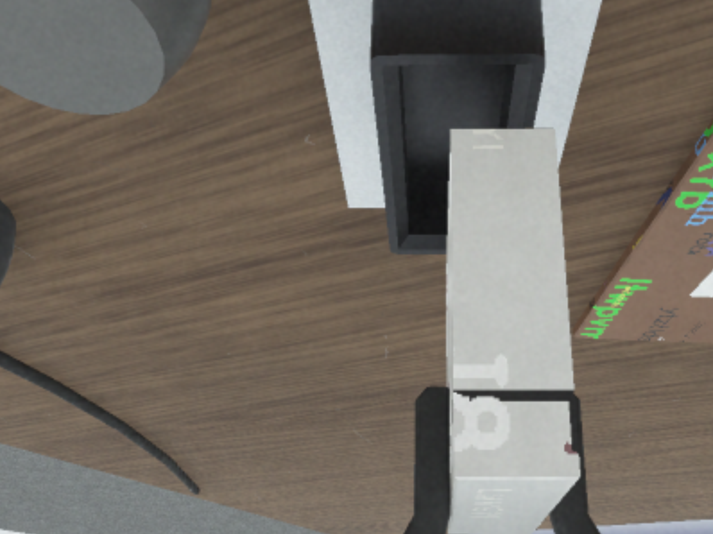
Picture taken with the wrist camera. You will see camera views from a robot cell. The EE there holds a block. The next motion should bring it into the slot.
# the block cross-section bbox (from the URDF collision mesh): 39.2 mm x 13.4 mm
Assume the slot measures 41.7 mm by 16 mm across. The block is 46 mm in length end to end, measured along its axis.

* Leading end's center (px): (491, 214)
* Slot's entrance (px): (453, 174)
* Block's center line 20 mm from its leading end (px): (495, 331)
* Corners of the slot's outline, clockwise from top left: (397, 76), (516, 75), (492, 243), (408, 244)
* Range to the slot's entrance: 12.0 cm
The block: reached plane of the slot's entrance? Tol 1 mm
No
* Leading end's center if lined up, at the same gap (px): (453, 222)
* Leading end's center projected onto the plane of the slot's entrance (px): (489, 165)
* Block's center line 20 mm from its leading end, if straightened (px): (495, 331)
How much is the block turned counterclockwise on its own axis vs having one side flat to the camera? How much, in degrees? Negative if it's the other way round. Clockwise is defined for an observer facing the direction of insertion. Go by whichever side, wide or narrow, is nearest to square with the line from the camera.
-5.4
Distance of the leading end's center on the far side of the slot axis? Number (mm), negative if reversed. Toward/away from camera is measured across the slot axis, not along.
-2
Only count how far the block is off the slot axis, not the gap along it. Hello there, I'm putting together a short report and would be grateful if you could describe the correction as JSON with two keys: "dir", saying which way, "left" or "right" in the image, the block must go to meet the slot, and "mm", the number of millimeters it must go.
{"dir": "left", "mm": 6}
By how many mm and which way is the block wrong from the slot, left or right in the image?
6 mm right
